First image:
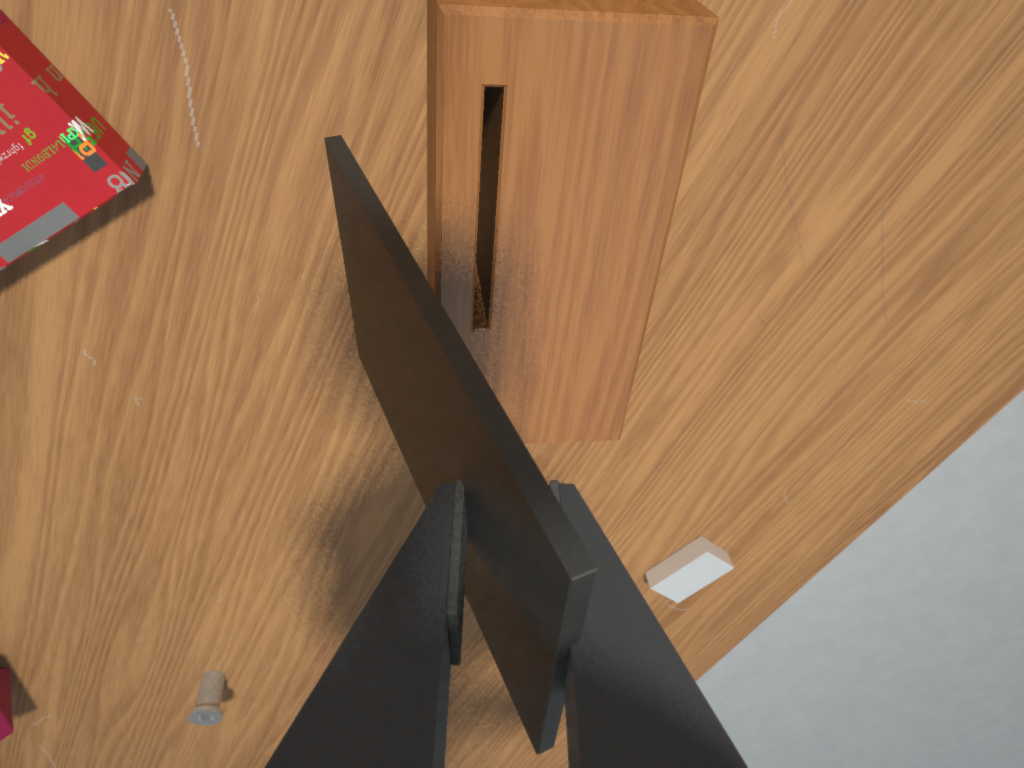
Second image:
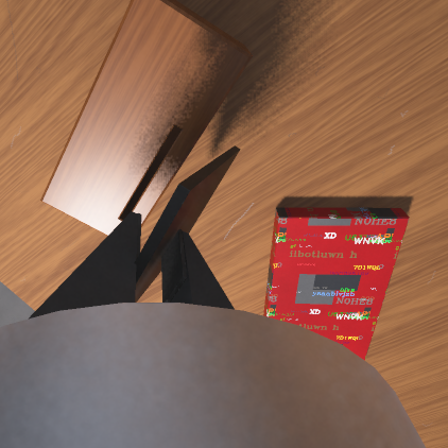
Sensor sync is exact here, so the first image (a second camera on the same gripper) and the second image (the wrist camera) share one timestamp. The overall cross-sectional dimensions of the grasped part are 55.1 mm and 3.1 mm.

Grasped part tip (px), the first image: (350, 259)
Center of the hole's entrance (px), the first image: (486, 222)
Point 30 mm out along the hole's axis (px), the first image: (504, 302)
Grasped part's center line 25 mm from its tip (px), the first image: (388, 335)
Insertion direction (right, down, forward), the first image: [-0.13, -0.64, 0.75]
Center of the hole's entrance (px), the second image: (148, 177)
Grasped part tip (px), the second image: (206, 198)
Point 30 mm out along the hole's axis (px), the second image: (139, 206)
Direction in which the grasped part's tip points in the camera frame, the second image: [0.32, -0.28, 0.90]
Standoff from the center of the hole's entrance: 4 mm
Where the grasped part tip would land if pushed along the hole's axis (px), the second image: (206, 195)
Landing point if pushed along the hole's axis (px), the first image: (351, 250)
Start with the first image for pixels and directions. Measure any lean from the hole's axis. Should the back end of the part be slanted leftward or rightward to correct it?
It should be slanted leftward.
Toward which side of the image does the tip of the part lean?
Left
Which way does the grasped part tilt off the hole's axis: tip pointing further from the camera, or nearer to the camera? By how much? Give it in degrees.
7 degrees nearer
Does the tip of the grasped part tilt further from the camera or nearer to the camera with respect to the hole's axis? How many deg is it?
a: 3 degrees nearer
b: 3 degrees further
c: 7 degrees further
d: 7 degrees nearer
d
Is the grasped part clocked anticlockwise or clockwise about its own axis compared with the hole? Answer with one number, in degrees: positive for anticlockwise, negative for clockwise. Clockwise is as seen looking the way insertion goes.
+4
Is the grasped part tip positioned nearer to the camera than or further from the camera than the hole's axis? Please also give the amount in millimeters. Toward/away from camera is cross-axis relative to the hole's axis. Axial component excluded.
5 mm further
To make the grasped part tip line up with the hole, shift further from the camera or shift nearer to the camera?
Nearer
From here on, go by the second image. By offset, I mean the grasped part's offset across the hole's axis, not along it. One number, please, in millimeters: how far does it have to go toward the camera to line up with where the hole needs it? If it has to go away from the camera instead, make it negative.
+6 mm
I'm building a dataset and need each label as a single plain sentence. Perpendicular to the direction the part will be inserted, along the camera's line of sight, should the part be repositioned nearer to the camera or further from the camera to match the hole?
It should be repositioned nearer to the camera.
